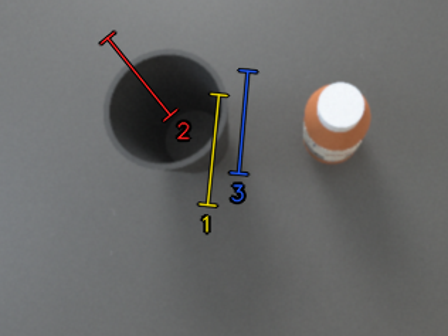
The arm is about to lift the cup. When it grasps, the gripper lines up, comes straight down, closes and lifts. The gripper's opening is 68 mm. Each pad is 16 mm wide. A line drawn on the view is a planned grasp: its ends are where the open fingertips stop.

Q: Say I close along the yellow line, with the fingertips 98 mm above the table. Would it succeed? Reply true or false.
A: false
